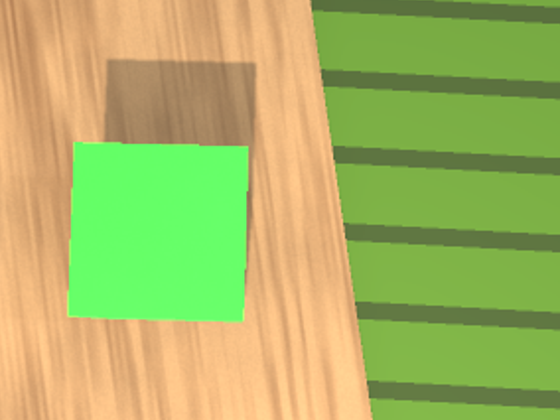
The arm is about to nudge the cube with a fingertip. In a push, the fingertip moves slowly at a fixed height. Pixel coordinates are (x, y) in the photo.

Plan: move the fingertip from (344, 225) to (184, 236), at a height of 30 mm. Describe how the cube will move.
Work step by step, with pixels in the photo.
In the photo, it goes mostly left.
The center of mass is at (167, 241). Projected to the push's height, it's at (163, 236).
The push's line passes through the center of mass.
Pushing left, through the center of mass, slides it with almost no turn.
Answer: It slides along with almost no turn.
